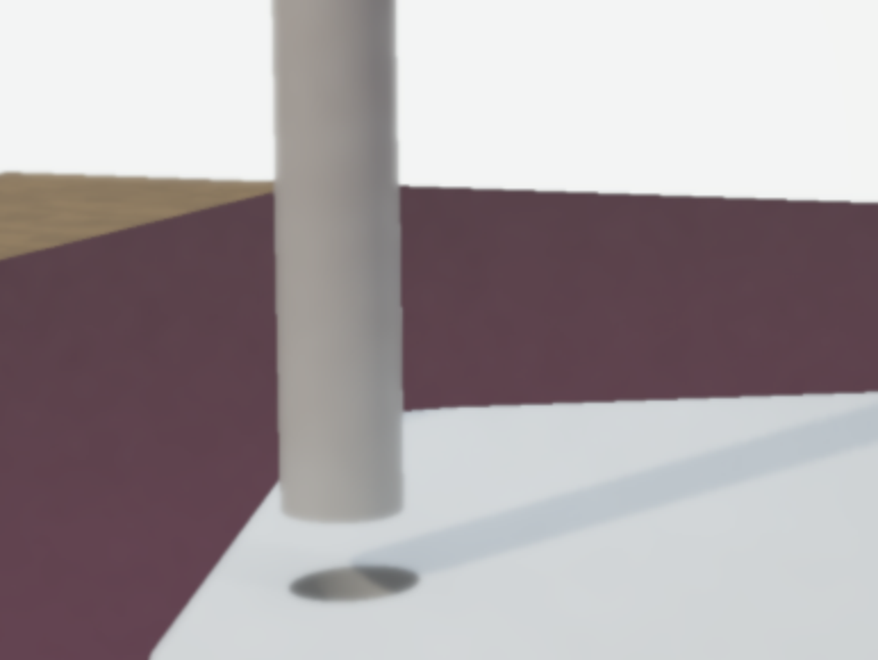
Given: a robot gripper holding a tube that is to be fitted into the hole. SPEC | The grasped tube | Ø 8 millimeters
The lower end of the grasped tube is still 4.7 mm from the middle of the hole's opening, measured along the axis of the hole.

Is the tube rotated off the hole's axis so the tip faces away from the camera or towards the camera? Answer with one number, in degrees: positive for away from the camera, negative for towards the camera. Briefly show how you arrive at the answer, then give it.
If it were straight, the tube would be seen about 76° from end-on
It's seen about 76° from end-on
Its tail end leans 76 - 76 = 0°
Final answer: 0
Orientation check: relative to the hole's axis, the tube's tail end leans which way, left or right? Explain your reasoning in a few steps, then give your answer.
Tip at [342, 508]
30 mm back along its center line: [334, 51]
If it were straight, that would be at [307, 52]
The difference has a component of 27.0 px right
At about 15.62 px/mm, that's 27.0 / 15.62 = 1.7 mm
Its tail end leans asin(1.7 / 30) = 3° that way, so its tip points left
Final answer: right
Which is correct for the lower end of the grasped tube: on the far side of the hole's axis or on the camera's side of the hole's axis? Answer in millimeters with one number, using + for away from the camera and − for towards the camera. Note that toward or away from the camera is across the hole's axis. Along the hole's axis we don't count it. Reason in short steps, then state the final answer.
Tip at [342, 508], hole at [354, 583]
Gap along the axis ≈ 4.7 mm
Pushed straight in, it lands at [347, 578]
Its miss has a component of 5.7 px away from the camera
Scale that way ≈ 4.1 px/mm
Offset = 5.7 / 4.1 = 1.4 mm
Final answer: 1.4
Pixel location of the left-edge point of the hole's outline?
[288, 588]
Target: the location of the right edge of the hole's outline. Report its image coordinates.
[420, 578]
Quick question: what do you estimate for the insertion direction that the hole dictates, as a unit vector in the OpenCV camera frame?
[0.08, 0.99, 0.14]
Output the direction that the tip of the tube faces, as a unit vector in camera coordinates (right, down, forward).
[0.02, 0.99, 0.13]
